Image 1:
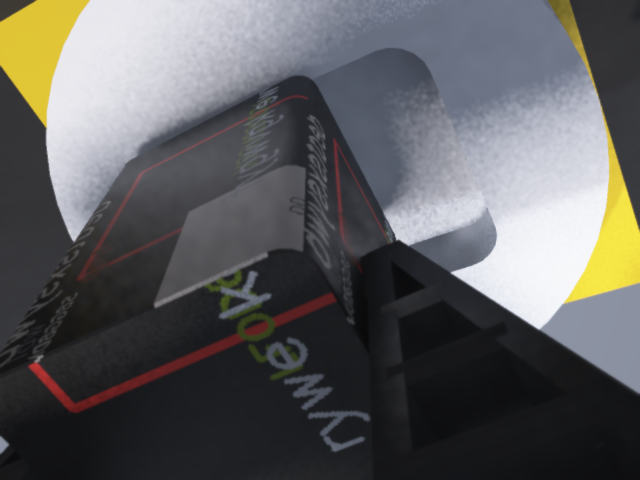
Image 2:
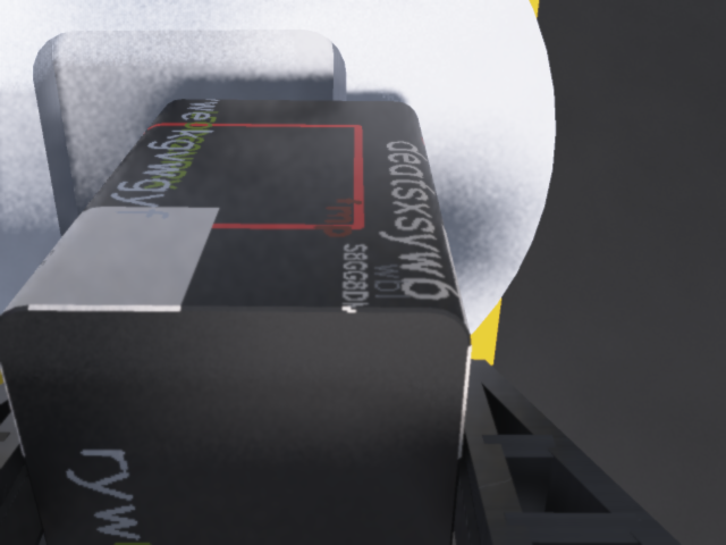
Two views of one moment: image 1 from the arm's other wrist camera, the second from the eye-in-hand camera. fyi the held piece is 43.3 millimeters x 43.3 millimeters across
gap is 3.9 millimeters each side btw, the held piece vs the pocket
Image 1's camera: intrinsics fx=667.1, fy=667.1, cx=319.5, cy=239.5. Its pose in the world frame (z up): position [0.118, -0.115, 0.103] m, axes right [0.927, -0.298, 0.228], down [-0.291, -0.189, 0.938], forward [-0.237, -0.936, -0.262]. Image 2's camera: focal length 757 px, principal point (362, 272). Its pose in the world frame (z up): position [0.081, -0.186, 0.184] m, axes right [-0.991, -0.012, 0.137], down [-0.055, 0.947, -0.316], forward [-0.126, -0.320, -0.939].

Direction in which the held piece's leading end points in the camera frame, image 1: [-0.01, -0.47, 0.88]
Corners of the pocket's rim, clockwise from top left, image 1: (181, 138), (414, 33), (507, 254), (296, 320)
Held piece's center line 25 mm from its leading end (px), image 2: (281, 287)
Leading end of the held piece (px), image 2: (293, 219)
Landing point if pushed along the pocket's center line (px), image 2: (290, 208)
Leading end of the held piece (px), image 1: (263, 209)
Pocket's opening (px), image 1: (347, 197)
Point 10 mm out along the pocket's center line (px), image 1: (341, 222)
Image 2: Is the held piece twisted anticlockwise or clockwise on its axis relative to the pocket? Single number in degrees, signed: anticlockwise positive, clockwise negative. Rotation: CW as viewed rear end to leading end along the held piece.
1
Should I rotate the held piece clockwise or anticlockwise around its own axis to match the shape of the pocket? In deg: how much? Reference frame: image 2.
Clockwise, 1°
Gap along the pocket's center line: 5.0 mm
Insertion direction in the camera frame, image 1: [0.14, -0.54, 0.83]
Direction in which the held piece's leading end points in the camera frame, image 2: [-0.01, -0.47, 0.88]
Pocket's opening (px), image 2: (203, 178)
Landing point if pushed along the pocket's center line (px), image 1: (268, 197)
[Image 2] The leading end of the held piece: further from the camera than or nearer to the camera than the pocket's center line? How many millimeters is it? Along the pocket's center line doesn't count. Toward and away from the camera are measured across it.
Further, 7.2 mm
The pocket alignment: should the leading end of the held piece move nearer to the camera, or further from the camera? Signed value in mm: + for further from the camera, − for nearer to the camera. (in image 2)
-7.2
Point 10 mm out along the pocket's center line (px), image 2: (202, 200)
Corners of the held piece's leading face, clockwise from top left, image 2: (158, 98), (420, 101), (409, 322), (184, 321)
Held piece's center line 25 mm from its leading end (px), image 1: (253, 272)
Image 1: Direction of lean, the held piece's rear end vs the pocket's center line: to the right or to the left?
Right
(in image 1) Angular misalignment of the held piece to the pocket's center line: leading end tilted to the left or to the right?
Left
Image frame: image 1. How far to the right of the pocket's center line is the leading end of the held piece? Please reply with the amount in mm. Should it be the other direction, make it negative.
-15.8
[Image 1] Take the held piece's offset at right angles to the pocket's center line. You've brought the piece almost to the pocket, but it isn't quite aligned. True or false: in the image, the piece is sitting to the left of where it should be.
True
